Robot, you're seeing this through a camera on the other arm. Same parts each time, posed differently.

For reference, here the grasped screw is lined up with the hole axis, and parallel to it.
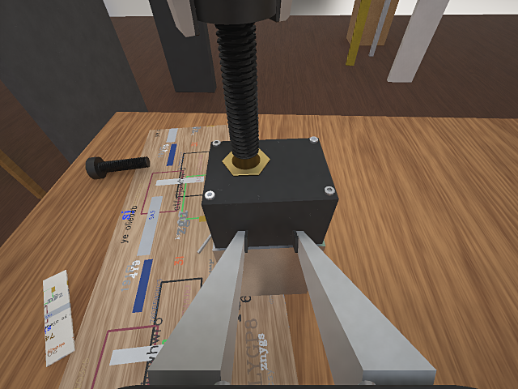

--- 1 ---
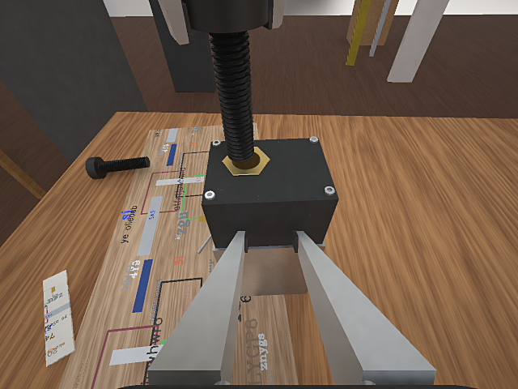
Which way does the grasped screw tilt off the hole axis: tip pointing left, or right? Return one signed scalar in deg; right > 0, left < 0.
0

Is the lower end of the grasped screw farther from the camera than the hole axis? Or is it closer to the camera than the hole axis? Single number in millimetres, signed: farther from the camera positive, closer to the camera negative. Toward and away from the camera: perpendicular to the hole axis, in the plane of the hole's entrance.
0.8

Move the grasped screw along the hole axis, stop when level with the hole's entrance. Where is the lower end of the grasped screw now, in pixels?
(241, 159)

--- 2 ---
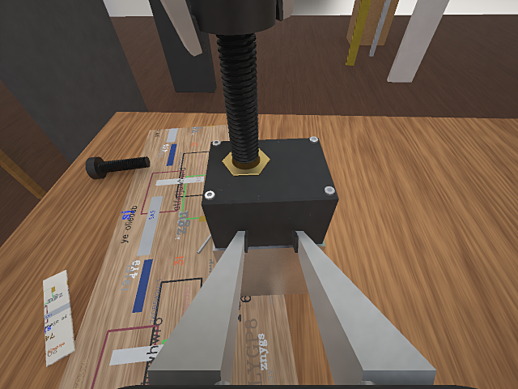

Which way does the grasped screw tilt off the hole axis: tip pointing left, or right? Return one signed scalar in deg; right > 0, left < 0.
0

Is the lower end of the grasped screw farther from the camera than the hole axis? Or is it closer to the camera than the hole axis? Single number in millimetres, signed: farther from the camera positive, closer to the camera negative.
-0.4

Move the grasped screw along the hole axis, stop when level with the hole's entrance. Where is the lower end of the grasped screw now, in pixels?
(245, 160)

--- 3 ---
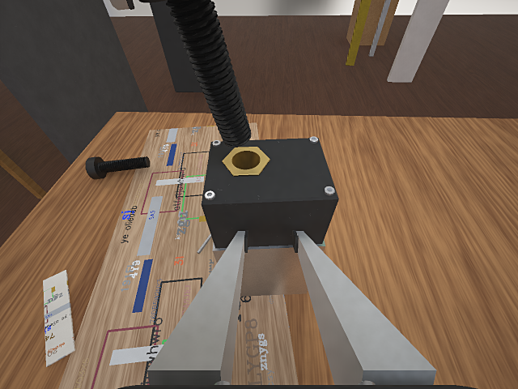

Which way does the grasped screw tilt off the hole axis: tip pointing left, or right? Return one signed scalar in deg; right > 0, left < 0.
11

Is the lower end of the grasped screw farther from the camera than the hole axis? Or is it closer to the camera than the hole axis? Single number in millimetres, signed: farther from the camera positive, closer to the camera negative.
-1.7

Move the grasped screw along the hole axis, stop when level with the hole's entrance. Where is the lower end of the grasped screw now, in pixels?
(240, 161)

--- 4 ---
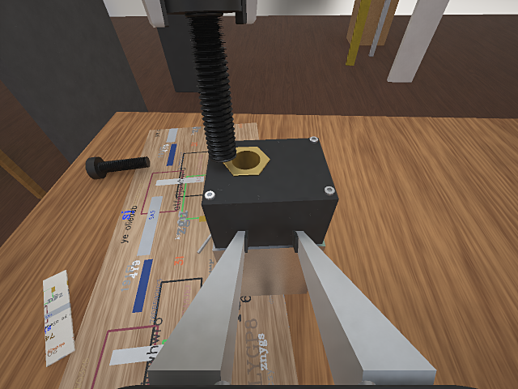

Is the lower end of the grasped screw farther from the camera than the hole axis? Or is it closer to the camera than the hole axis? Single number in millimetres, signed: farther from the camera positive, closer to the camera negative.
-3.0

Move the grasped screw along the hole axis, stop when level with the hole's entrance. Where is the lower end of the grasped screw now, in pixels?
(224, 164)

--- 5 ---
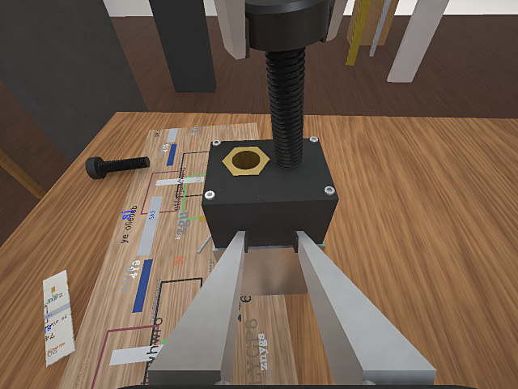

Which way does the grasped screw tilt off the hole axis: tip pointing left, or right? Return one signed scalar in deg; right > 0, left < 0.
6

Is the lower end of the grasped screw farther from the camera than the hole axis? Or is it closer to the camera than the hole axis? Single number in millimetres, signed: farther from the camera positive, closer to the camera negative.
-2.3

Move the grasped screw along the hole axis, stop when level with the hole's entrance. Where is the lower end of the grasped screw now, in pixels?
(288, 162)

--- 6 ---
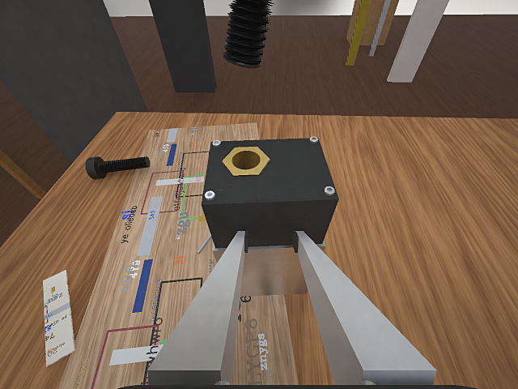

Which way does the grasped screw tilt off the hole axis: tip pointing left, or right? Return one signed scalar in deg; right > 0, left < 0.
-15

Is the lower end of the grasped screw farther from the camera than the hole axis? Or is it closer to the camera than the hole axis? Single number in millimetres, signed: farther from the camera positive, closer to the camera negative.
-4.8

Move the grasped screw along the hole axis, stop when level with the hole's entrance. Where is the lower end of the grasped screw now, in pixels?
(249, 163)

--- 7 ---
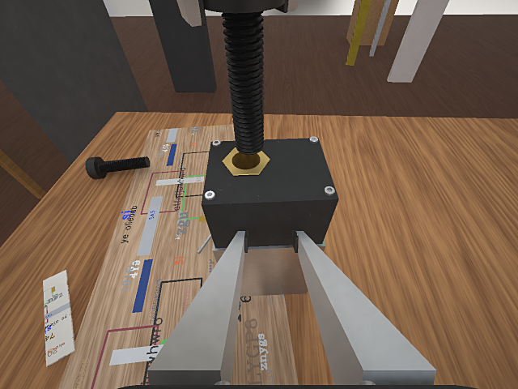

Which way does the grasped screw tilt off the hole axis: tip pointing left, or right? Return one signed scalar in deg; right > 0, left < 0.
0

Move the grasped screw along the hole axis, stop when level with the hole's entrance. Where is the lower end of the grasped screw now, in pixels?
(250, 159)
